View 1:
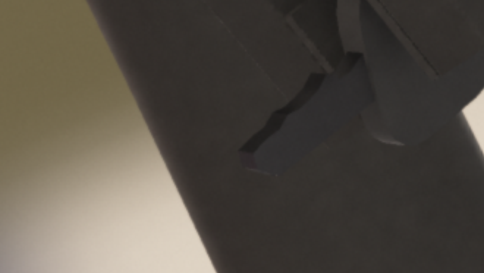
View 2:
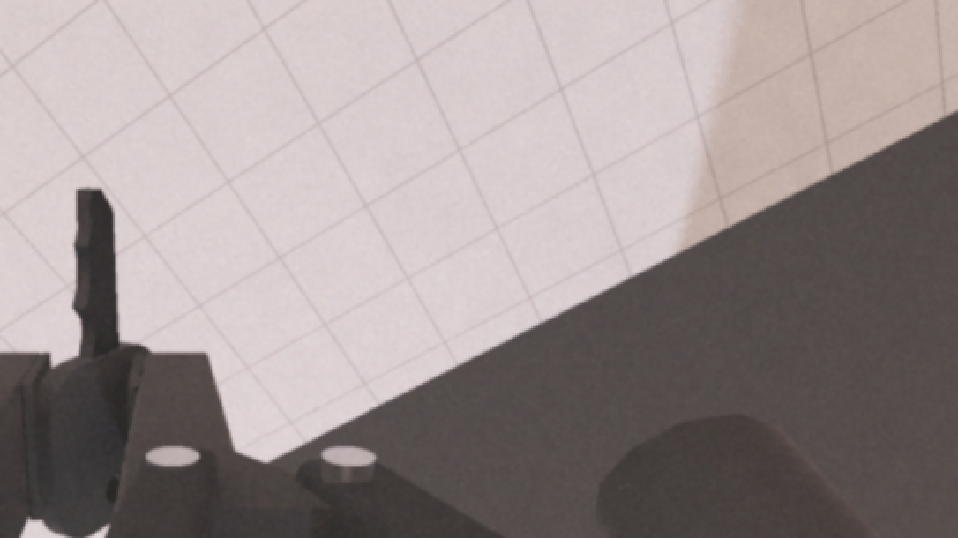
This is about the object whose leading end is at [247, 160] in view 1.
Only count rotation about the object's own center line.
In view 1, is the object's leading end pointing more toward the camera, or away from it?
Toward
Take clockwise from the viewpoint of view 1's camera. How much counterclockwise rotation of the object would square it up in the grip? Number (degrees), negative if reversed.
32
